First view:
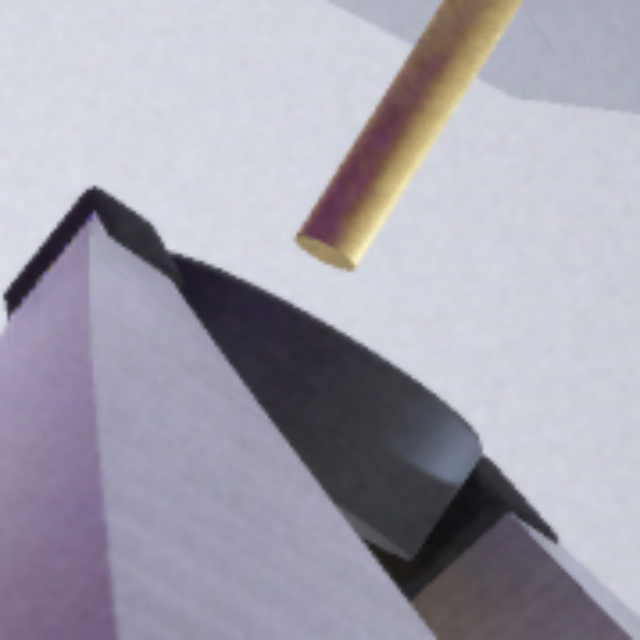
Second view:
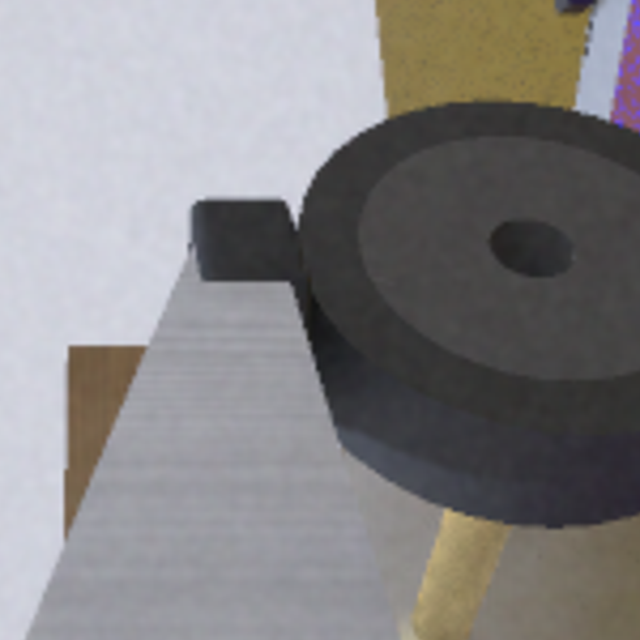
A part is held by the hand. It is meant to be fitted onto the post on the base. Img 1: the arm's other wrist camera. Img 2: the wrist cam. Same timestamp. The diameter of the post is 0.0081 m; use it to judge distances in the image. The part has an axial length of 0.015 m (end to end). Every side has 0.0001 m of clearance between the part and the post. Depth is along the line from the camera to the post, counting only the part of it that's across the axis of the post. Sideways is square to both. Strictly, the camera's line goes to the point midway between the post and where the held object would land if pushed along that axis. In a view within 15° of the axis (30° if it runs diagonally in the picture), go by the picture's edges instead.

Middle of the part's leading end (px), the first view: (302, 347)
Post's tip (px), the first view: (324, 253)
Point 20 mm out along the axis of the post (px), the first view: (238, 391)
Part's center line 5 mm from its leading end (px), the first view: (280, 381)
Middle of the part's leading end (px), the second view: (502, 348)
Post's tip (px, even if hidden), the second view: (517, 406)
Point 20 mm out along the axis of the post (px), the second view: (558, 292)
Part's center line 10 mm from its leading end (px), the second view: (521, 285)
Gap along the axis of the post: 11.1 mm
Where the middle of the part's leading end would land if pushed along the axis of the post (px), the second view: (483, 409)
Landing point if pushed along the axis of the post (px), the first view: (350, 270)

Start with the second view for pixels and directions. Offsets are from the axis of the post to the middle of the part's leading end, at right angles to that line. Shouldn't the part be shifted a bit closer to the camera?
No

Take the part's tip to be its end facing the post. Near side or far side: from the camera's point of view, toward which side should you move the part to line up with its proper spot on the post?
Far side

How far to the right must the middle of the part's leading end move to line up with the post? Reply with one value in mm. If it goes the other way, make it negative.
3.4

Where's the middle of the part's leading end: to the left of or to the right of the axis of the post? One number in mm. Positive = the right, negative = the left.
-3.4

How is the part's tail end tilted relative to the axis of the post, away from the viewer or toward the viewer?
Away

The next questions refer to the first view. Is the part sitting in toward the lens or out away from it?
out

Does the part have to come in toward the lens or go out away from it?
in
